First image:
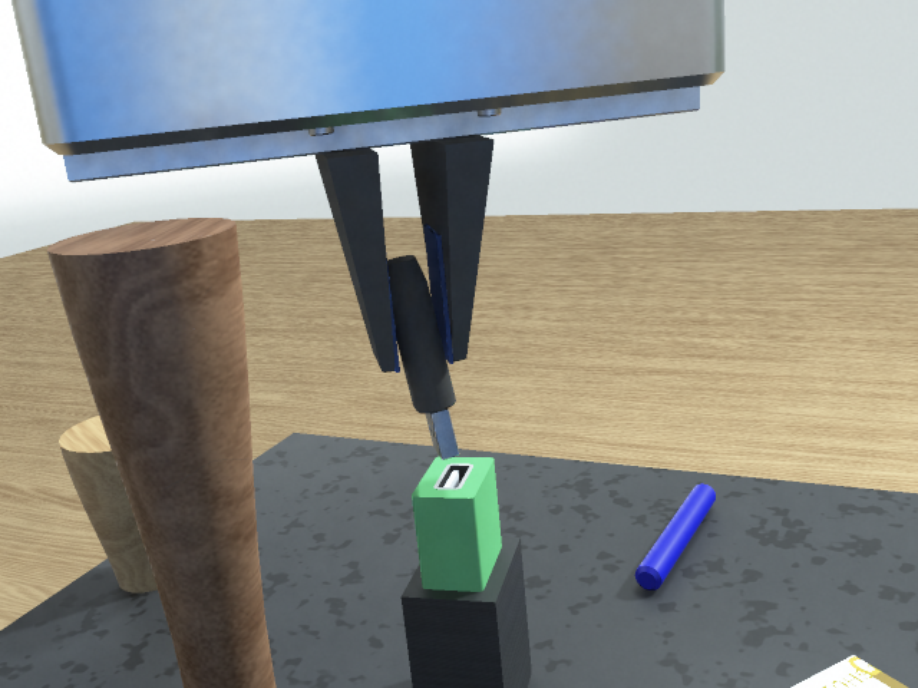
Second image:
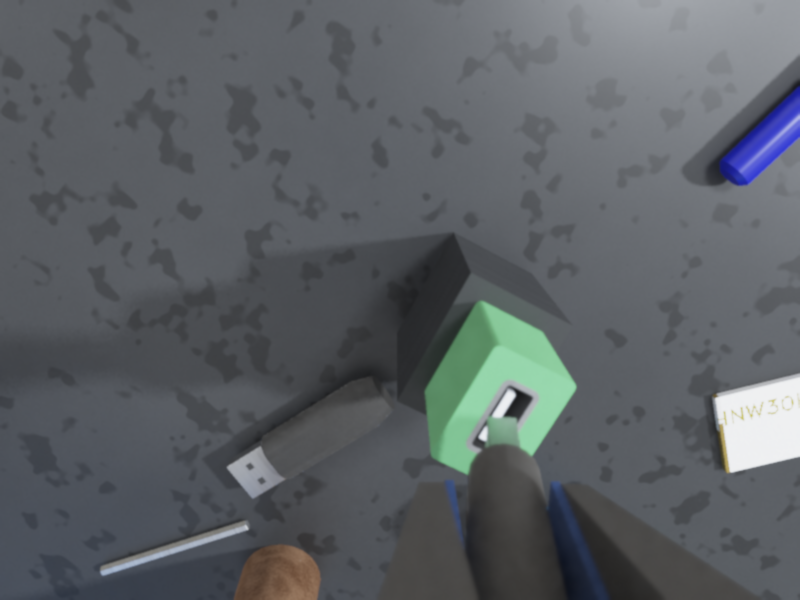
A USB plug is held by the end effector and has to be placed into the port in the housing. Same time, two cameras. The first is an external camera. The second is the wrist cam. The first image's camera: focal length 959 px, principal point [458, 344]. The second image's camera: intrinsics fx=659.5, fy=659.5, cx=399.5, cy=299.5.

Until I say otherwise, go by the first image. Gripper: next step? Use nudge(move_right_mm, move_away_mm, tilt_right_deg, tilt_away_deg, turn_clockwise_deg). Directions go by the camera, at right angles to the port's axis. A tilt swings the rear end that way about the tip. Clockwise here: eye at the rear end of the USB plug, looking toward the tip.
nudge(1.2, 1.8, 8, -4, 27)
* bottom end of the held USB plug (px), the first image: [446, 450]
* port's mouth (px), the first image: [454, 476]
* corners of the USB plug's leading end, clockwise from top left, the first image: [433, 446], [450, 441], [460, 455], [441, 460]
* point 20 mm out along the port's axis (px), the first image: [446, 400]
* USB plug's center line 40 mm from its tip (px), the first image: [406, 291]
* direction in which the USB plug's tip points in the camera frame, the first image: [0.23, 0.95, 0.22]
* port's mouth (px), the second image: [502, 420]
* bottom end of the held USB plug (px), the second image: [499, 452]
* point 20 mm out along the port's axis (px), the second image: [524, 488]
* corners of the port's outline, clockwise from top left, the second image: [508, 383], [534, 396], [496, 456], [470, 444]
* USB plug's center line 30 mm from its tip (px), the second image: [509, 566]
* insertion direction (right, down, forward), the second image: [0.00, -0.29, 0.96]
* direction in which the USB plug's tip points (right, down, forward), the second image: [0.11, -0.20, 0.97]
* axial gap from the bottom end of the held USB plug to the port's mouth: 8 mm
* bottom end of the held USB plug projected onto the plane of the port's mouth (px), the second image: [492, 429]
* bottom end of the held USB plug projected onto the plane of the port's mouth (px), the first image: [449, 480]
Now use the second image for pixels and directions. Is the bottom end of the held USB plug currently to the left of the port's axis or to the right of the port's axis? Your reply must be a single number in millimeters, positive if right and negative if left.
-2
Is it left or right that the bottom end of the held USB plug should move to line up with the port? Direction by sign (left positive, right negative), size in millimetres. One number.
-2
